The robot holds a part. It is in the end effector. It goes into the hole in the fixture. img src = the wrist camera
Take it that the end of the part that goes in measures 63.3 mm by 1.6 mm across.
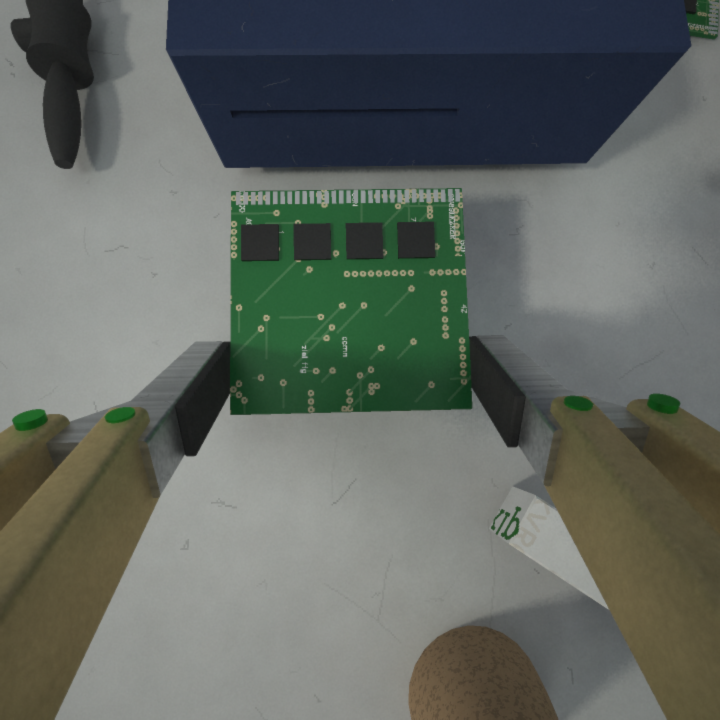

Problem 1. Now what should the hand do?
Swing the part's back end 4° nearer to the camera, pivoting on its leading end. Then guide it straight in.
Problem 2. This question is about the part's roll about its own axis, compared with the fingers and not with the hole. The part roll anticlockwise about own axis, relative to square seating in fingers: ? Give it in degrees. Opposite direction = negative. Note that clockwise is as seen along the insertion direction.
0
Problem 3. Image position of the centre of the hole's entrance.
(345, 113)
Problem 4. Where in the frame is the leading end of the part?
(347, 190)
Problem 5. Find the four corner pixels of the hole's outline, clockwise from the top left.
(229, 110), (459, 108), (457, 116), (232, 118)
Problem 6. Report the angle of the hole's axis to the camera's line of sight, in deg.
50°
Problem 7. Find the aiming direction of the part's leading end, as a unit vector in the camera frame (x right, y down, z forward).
[-0.02, -1.00, 0.09]
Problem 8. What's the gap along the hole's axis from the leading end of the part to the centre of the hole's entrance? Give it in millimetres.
23.8 mm
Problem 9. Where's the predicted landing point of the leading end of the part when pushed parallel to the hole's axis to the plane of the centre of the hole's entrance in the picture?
(345, 113)
